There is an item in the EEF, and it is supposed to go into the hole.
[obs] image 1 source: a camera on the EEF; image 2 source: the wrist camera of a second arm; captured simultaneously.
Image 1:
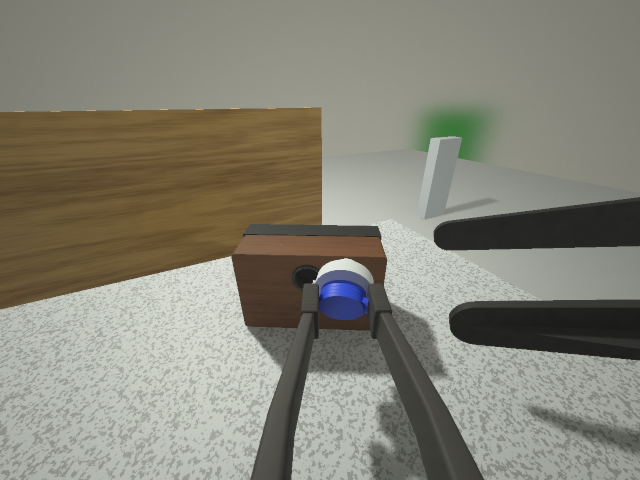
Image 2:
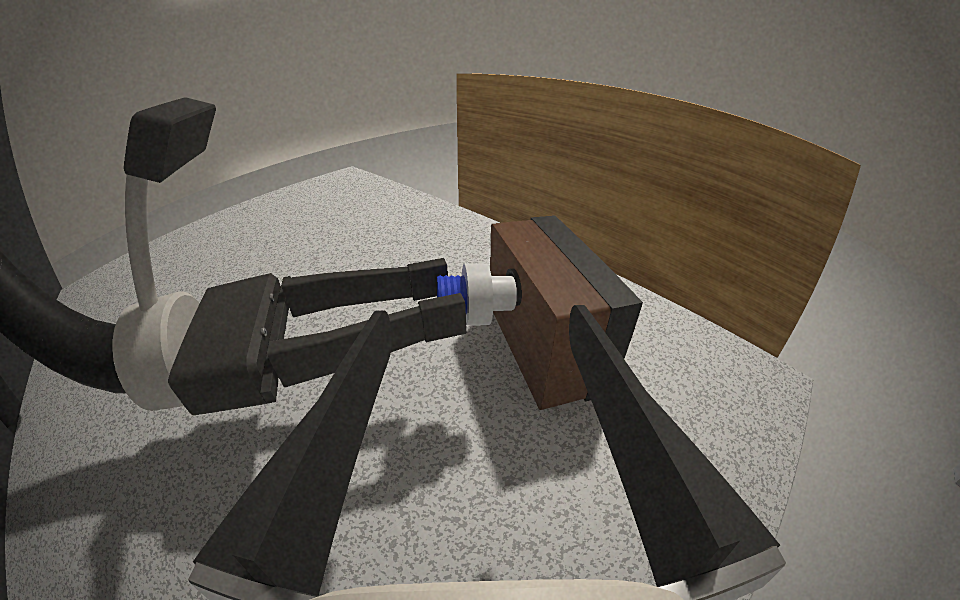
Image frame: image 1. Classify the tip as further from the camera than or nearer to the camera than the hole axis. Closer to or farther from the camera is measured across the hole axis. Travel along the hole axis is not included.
Nearer
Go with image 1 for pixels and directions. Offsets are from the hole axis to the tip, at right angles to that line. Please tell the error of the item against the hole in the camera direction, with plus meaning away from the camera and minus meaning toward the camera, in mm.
-20.7 mm
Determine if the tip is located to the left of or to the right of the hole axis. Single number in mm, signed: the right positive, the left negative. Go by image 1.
32.2
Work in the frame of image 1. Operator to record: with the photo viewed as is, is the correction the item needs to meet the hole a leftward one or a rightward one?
Leftward
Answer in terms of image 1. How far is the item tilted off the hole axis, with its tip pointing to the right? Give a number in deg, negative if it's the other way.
7
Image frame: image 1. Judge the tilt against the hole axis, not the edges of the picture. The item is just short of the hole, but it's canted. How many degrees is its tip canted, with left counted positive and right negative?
-7°
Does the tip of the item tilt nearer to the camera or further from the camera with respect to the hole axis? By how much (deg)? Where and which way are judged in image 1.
Further, 3°
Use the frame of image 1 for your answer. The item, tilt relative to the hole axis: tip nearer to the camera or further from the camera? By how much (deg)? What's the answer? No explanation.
Further, 3°
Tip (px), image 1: (346, 269)
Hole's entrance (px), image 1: (307, 279)
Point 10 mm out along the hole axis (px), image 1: (306, 287)
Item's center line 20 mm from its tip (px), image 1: (344, 284)
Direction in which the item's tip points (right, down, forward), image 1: [0.17, -0.41, 0.90]
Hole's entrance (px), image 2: (511, 287)
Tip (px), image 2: (512, 293)
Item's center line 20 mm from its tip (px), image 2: (480, 293)
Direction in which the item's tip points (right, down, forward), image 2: [0.99, -0.03, 0.15]
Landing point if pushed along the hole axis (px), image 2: (529, 290)
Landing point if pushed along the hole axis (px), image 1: (345, 261)
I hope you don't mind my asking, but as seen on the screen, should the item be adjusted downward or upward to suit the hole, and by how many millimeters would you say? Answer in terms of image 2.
Upward, 3.8 mm
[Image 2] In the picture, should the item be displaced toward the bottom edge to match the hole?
No
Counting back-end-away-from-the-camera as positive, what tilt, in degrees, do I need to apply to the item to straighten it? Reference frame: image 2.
-4 degrees
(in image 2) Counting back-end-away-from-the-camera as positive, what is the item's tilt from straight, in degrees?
4 degrees
